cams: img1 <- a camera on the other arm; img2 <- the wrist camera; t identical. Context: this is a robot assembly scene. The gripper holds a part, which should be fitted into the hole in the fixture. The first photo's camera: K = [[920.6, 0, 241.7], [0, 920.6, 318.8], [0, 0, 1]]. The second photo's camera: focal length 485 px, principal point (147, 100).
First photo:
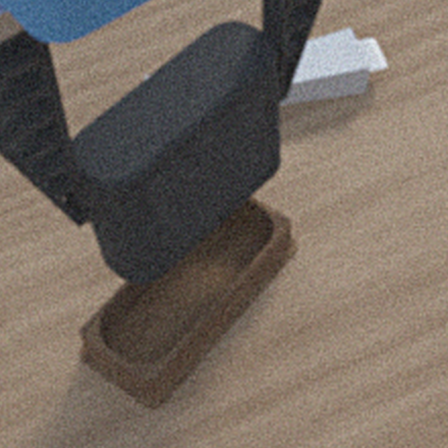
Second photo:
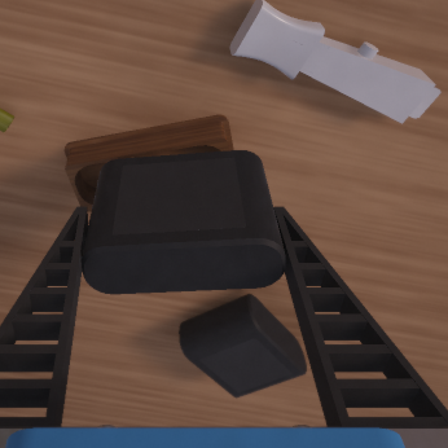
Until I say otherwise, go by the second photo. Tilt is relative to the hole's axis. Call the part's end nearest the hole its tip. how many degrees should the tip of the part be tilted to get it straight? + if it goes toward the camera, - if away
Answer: +2°

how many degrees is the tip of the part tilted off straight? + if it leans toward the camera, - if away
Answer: -2°

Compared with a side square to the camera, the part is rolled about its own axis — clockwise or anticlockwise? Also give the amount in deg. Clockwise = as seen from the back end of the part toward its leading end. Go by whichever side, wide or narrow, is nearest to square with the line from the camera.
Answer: 5° anticlockwise

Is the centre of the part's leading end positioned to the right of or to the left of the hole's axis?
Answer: Right

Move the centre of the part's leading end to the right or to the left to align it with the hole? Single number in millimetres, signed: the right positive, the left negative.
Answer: -10.7

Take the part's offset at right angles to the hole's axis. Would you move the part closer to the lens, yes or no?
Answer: No

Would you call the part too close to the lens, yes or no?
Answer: Yes

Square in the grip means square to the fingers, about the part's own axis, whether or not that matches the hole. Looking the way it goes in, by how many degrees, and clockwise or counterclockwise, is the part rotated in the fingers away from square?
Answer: It's rotated 7° counterclockwise away from square.

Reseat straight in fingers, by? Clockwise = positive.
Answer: +7°

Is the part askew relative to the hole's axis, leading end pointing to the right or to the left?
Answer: Right

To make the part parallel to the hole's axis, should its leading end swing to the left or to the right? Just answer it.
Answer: Left

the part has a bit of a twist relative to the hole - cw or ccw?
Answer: cw

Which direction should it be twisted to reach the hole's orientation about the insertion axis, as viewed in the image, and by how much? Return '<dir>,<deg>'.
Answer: counterclockwise,6
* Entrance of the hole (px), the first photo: (188, 275)
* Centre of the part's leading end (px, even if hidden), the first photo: (194, 206)
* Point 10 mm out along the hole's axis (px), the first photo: (186, 253)
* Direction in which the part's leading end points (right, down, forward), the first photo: [0.06, 0.49, 0.87]
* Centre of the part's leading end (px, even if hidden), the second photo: (180, 175)
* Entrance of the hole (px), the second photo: (150, 177)
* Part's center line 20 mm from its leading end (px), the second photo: (181, 216)
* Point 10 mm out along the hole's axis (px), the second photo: (150, 195)
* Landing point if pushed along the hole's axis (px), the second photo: (179, 156)
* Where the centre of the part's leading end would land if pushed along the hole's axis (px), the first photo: (196, 229)

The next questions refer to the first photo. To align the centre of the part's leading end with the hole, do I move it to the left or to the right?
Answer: Left

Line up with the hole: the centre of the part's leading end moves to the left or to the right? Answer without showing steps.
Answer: Left

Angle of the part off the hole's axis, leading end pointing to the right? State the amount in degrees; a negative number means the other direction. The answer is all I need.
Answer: 2
